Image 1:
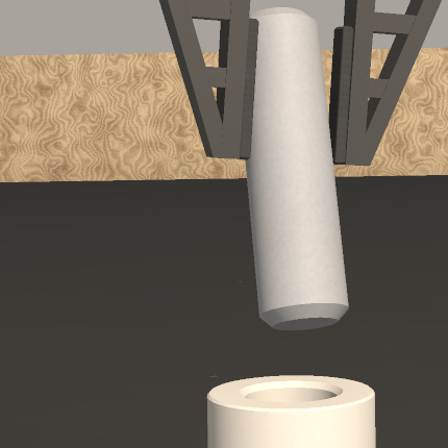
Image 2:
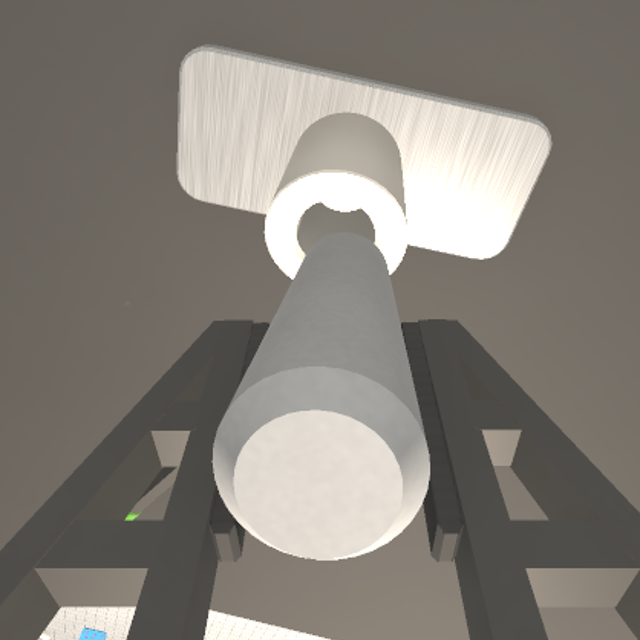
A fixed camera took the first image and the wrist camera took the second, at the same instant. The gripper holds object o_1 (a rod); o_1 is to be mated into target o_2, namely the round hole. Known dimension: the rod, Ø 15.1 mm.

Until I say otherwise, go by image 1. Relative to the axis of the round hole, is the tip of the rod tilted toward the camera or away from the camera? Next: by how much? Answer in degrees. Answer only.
toward, 19 deg
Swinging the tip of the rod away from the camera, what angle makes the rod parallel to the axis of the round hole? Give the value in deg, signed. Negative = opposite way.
19
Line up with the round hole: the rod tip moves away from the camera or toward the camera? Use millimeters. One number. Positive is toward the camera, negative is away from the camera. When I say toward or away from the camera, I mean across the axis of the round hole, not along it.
0
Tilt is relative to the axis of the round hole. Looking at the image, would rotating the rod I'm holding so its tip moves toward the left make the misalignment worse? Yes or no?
No
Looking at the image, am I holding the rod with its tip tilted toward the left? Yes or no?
No
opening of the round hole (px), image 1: (290, 391)
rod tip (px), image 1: (305, 324)
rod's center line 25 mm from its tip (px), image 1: (291, 180)
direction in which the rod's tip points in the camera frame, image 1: [0.09, 0.96, -0.28]
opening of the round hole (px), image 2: (335, 237)
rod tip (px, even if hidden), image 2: (344, 272)
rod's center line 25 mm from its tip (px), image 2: (338, 323)
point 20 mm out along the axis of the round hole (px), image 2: (325, 300)
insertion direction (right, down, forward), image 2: [0.09, -0.52, 0.85]
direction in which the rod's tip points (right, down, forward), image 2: [0.06, -0.20, 0.98]
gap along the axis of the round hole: 11 mm
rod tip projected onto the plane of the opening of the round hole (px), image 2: (348, 240)
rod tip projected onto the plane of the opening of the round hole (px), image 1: (306, 390)
